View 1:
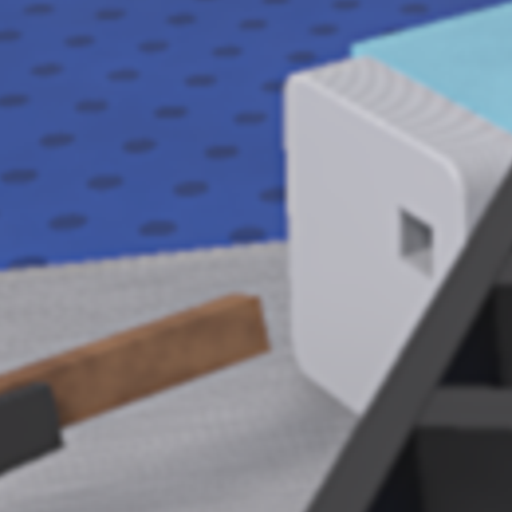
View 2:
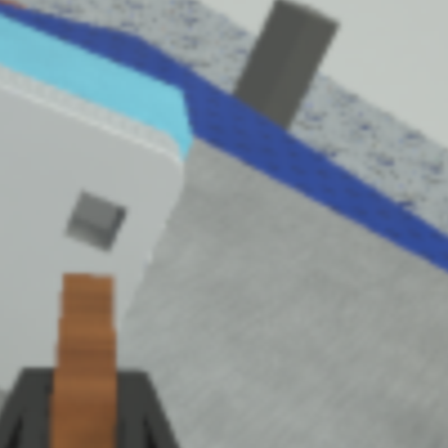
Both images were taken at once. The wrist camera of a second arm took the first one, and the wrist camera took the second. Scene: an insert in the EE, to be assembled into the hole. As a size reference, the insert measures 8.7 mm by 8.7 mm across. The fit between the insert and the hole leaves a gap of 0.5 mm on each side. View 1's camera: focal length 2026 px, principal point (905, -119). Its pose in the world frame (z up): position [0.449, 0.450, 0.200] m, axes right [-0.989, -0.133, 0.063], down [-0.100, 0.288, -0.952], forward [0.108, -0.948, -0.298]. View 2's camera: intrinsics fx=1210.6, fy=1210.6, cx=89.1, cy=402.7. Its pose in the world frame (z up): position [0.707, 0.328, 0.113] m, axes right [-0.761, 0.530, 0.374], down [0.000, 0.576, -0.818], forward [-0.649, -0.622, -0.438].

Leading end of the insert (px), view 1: (252, 321)
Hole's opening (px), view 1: (415, 243)
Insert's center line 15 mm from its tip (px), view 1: (158, 355)
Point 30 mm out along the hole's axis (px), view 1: (246, 303)
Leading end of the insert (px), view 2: (88, 298)
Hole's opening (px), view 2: (95, 222)
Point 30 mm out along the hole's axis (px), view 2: (93, 282)
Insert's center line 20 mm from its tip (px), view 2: (86, 348)
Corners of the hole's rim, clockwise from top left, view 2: (81, 190), (128, 208), (109, 253), (62, 235)
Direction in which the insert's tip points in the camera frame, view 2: [0.01, -0.47, 0.88]
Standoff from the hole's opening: 29 mm
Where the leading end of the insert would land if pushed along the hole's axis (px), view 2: (90, 238)
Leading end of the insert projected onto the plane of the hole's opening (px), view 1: (416, 262)
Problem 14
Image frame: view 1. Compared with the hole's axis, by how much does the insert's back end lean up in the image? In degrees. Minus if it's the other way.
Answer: 0
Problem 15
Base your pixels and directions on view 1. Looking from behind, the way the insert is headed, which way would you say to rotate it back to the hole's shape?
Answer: Clockwise.
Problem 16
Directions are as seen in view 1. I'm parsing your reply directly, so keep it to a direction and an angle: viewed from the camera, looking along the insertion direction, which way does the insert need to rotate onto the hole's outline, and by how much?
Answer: clockwise 20°
